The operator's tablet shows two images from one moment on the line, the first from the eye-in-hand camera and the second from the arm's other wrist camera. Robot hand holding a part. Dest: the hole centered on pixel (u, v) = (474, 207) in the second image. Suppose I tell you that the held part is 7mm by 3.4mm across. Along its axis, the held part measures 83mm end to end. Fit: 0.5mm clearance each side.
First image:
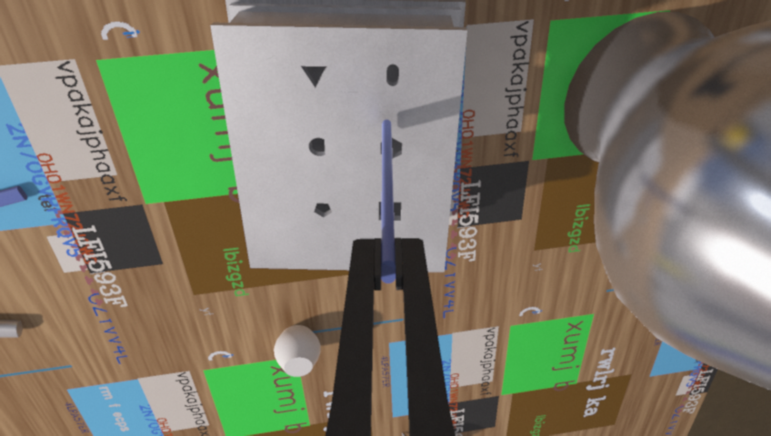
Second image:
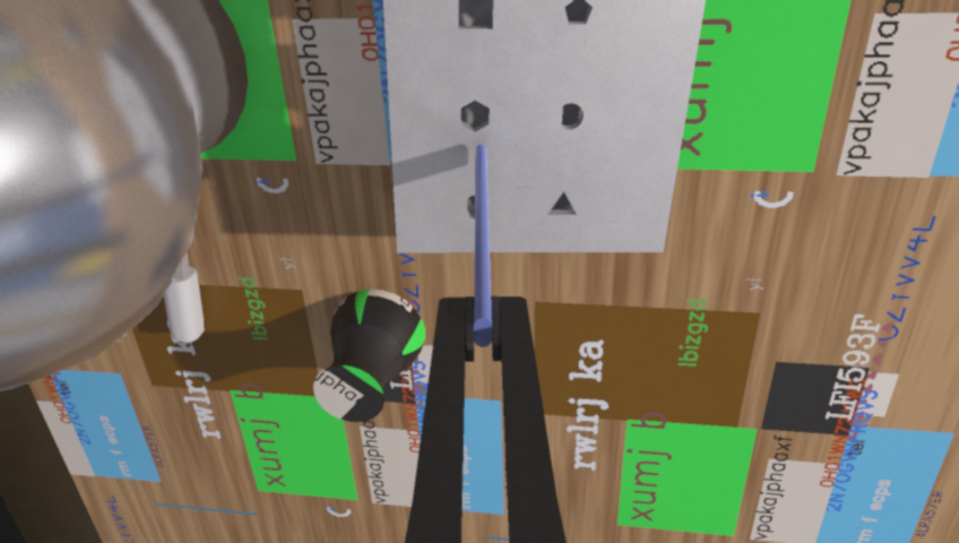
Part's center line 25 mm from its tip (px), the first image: [387, 160]
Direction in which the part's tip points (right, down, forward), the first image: [0.00, -0.55, 0.84]
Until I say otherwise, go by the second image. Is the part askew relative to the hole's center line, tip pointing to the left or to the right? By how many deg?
1° right
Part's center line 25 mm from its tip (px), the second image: [481, 194]
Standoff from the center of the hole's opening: 4.1 mm
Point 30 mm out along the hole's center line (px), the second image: [476, 255]
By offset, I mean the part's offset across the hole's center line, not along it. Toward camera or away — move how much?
18.3 mm away from the camera.
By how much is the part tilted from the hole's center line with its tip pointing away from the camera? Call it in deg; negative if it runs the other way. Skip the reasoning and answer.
-2
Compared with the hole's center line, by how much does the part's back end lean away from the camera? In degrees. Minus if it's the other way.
2
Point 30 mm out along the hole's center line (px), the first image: [391, 111]
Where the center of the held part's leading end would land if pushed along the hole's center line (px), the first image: [386, 123]
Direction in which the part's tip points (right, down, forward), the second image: [0.00, -0.55, 0.84]
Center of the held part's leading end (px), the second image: [481, 155]
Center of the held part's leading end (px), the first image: [386, 128]
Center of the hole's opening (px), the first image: [392, 75]
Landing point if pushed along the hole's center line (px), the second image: [480, 150]
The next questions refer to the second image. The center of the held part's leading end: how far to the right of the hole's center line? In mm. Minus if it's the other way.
3.0
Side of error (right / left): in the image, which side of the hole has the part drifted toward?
Right
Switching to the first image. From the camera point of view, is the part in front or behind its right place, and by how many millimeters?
Behind, 18.5 mm
